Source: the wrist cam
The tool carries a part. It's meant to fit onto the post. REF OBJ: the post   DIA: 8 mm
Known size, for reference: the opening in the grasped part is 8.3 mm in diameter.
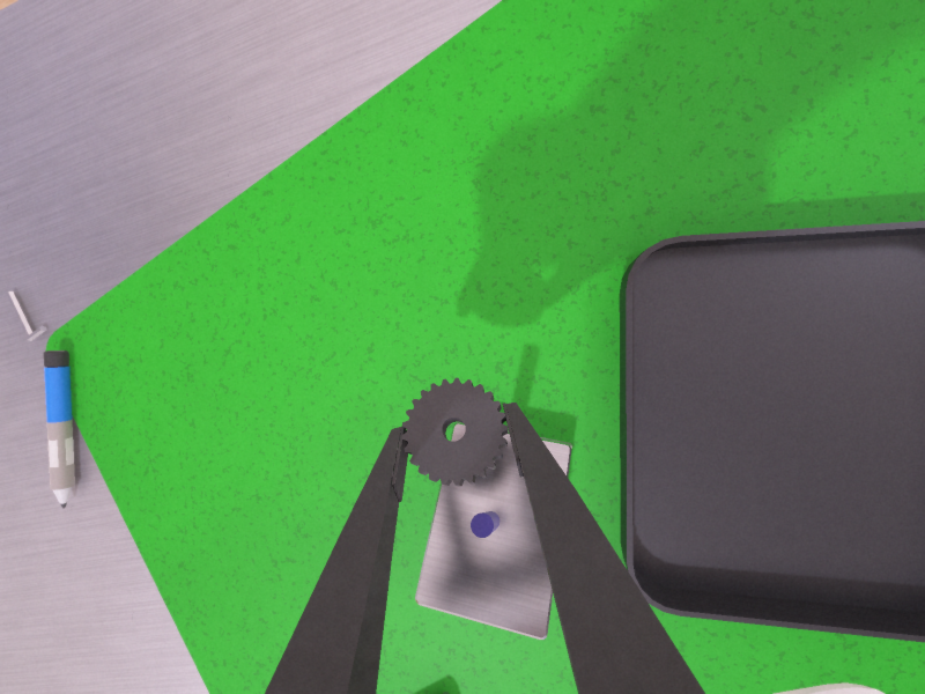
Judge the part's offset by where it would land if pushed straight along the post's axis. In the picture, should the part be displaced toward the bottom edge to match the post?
Yes

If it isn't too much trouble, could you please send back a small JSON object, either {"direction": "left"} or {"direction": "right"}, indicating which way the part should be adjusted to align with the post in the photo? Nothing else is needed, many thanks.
{"direction": "right"}

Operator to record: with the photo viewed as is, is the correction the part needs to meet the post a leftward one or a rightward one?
Rightward
